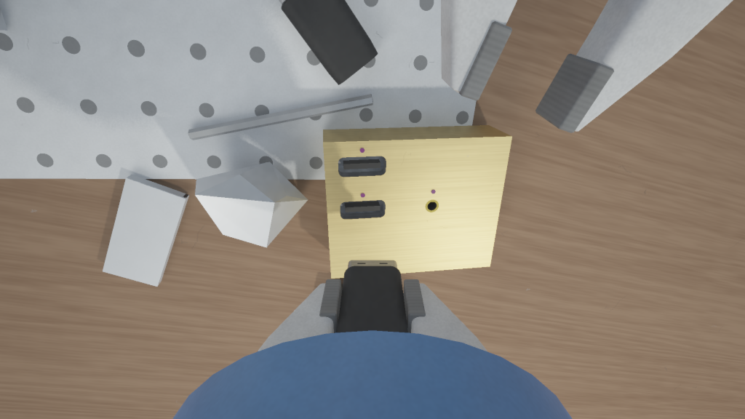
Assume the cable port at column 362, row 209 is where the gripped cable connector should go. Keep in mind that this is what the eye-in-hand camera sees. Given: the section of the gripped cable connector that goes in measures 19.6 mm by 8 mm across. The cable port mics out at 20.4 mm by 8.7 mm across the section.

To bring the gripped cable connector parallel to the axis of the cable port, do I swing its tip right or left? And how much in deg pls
Left, 7°

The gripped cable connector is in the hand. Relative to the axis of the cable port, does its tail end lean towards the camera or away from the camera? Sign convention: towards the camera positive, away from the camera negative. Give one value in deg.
1

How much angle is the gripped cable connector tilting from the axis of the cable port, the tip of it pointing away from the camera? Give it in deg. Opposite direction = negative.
1

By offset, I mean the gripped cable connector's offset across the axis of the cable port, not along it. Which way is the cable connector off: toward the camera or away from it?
Away from the camera, 14 mm.
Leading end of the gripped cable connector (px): x=372, y=267
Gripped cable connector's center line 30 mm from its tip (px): x=372, y=320
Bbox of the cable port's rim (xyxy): [340, 200, 385, 219]
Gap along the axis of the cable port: 24 mm
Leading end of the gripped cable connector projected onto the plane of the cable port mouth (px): x=365, y=237
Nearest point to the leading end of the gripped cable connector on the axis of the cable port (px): x=369, y=236
